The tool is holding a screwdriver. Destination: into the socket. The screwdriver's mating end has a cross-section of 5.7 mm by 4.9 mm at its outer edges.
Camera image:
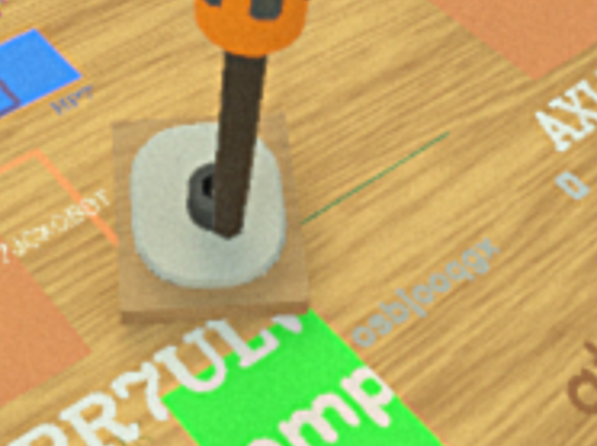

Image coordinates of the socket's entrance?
[216, 186]

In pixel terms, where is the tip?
[226, 226]

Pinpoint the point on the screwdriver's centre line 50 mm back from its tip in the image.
[248, 27]

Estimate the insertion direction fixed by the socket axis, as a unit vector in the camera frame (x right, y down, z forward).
[0.00, 0.41, 0.91]

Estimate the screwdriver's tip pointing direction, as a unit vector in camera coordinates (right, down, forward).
[0.01, 0.46, 0.89]

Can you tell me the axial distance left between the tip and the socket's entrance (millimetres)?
4.9 mm

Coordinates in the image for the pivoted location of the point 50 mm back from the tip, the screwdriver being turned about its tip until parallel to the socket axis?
[251, 47]

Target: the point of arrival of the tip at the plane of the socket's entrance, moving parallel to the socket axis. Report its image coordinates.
[225, 239]

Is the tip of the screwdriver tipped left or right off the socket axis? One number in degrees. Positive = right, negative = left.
1

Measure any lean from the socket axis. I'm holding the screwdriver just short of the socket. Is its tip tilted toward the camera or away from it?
Toward the camera.

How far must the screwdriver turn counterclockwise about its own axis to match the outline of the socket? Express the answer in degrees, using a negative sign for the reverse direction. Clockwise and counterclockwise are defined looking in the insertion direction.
3

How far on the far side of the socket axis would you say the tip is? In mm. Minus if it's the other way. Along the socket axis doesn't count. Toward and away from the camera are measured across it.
-9.8
